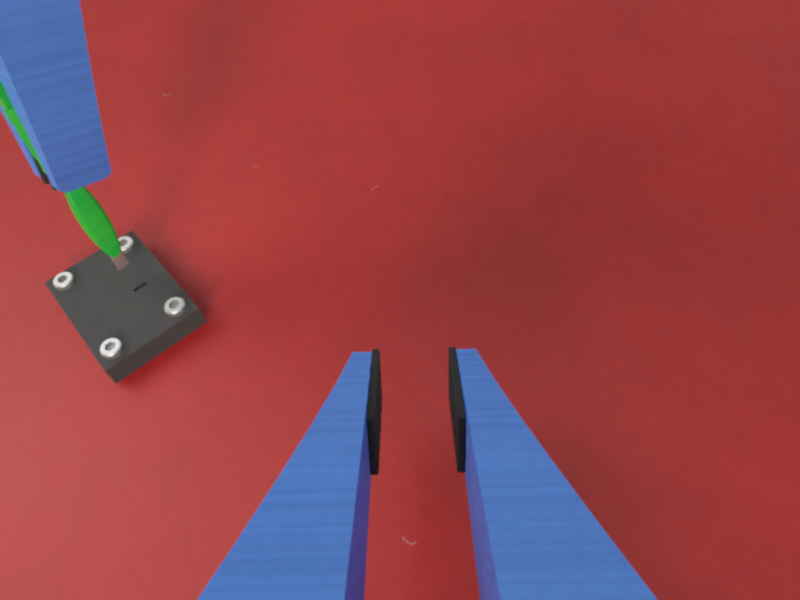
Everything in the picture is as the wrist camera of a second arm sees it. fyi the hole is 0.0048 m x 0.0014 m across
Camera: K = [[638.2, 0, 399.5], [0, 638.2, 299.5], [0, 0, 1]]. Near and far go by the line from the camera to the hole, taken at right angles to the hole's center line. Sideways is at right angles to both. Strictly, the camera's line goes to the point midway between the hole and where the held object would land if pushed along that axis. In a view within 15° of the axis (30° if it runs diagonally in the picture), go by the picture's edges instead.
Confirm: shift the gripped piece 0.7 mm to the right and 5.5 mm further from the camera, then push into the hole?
Not yet. That move goes the wrong way. Swing the gripped piece's back end 11.3 degrees nearer to the camera, pivoting on its tip. Roll it 6.9 degrees clockwise, as seen from its back end. Shift the gripped piece 0.7 mm to the right and 5.5 mm nearer to the camera. Then push it straight in.
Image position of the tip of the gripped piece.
(124, 266)
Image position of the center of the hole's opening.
(140, 286)
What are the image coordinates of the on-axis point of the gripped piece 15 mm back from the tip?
(101, 231)
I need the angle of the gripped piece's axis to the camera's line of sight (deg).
58.3
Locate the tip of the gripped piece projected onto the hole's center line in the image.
(132, 275)
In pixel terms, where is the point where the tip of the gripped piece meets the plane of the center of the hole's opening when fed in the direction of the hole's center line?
(132, 277)
